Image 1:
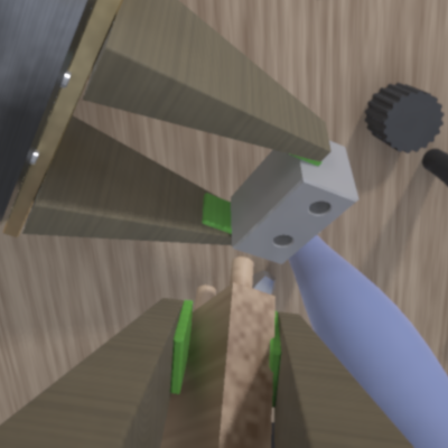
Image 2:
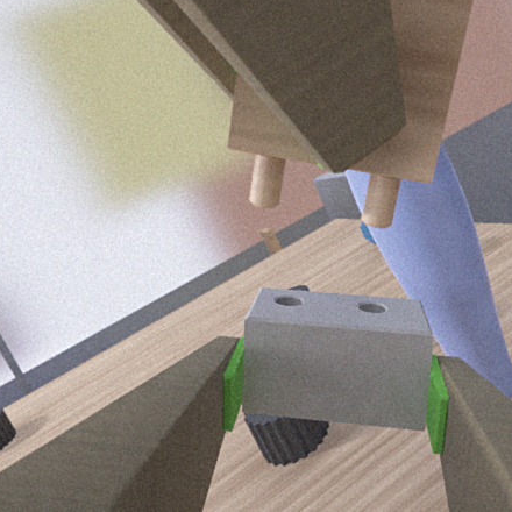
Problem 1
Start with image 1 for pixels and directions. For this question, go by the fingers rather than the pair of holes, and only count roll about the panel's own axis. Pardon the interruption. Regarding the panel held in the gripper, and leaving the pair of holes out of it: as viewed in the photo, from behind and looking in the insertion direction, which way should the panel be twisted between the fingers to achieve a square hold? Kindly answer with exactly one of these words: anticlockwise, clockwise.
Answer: anticlockwise
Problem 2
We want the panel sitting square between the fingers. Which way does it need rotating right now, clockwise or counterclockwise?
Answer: It needs rotating counterclockwise, by 26.2°.
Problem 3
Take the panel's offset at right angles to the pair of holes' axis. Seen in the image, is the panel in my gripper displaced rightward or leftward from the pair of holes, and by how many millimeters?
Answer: Leftward, 23.5 mm
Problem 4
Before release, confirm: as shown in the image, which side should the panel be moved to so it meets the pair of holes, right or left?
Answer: Right
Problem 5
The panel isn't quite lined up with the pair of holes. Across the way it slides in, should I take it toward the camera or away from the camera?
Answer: away
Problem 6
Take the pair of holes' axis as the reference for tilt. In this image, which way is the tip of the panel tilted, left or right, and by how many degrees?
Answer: Right, 6.6 degrees
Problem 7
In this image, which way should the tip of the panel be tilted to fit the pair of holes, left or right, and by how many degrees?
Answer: Left, 6.6 degrees
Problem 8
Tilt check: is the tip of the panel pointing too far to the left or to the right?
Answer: right
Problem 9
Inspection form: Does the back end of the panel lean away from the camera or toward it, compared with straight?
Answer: The back end leans 3.8° away from the camera.
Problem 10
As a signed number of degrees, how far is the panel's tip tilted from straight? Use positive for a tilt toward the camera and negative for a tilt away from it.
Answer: +3.8°
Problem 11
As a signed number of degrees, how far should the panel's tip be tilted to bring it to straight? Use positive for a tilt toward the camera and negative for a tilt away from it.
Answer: -3.8°
